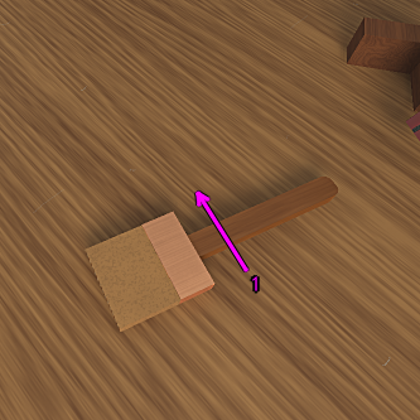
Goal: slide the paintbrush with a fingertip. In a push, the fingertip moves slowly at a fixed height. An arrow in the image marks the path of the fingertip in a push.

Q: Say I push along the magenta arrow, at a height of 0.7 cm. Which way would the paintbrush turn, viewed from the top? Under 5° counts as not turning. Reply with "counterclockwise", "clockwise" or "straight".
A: counterclockwise
